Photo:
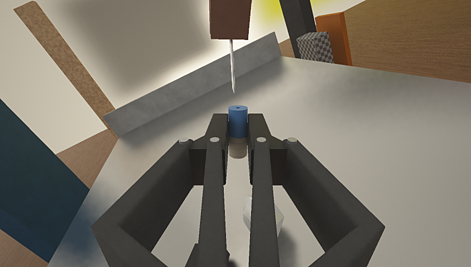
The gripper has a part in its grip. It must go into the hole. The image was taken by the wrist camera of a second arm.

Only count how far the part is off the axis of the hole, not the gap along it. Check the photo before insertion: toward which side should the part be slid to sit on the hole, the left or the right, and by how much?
The right, 2.4 mm

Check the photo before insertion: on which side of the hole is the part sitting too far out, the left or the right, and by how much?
The left, 2.4 mm

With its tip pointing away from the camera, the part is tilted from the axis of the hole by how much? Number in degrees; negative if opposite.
-16

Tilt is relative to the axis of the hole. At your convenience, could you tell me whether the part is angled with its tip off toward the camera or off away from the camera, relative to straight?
Toward

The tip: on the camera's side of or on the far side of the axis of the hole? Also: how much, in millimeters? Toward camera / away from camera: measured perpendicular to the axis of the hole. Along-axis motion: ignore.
Hard to tell from this view: probably between 4.0 mm to the camera's side and 7.0 mm to the far side. I'd look again from closer, or from another side.

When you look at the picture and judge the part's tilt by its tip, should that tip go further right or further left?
The tip should go further left.

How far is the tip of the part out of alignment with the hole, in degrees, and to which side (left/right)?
3 degrees, right

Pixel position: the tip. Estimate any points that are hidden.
[234, 92]

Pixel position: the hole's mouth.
[238, 107]

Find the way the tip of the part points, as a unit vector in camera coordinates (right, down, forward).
[0.06, 0.99, 0.12]

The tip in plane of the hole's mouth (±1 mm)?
no

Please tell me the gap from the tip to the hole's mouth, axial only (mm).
9.8

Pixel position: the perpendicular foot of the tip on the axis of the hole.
[238, 92]

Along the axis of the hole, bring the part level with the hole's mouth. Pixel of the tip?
[234, 108]
